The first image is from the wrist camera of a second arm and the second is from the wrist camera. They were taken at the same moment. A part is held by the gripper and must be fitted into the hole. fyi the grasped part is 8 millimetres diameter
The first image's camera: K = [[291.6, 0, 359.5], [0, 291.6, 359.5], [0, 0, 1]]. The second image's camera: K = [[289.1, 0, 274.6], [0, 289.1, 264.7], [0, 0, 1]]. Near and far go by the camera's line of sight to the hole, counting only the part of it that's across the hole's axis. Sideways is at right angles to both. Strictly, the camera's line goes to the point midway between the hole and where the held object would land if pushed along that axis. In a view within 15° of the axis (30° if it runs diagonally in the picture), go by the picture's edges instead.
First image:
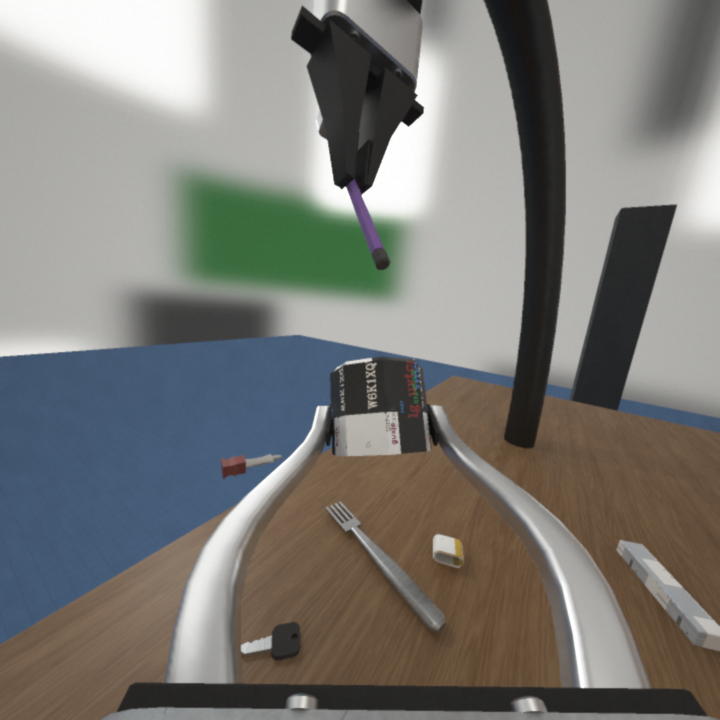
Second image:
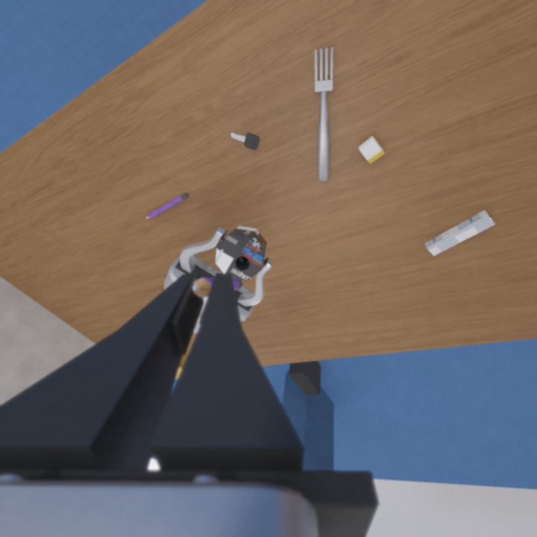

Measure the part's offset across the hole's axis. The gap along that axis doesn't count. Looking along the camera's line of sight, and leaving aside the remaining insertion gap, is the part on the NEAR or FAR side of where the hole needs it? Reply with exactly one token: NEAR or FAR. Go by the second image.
NEAR
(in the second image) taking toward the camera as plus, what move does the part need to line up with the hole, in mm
-1.6 mm
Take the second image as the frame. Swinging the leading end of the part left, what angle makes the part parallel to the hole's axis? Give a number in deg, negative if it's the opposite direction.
8
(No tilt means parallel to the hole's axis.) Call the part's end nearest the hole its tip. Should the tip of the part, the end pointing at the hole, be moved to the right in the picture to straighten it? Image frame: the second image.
No
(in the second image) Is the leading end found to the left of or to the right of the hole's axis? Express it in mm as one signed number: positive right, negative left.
2.7
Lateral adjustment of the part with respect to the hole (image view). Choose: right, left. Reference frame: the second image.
Left
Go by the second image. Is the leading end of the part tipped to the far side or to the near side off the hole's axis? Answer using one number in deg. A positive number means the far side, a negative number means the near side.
17
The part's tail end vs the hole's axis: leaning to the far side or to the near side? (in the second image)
near side
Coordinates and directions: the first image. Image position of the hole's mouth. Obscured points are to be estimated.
(387, 366)
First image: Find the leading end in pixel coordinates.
(383, 265)
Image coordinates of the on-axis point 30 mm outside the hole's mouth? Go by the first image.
(382, 307)
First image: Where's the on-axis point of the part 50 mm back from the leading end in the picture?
(361, 210)
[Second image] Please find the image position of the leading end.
(236, 284)
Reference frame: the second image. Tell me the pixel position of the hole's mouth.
(242, 263)
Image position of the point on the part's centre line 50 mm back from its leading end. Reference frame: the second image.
(221, 285)
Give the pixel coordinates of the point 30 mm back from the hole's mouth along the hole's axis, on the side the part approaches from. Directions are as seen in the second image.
(237, 273)
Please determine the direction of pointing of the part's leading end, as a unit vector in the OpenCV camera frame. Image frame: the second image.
[0.02, 0.05, 1.00]
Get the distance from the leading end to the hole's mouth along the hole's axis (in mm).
54.8 mm
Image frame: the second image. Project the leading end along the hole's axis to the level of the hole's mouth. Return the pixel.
(246, 263)
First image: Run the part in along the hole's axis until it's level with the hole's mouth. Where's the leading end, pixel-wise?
(392, 366)
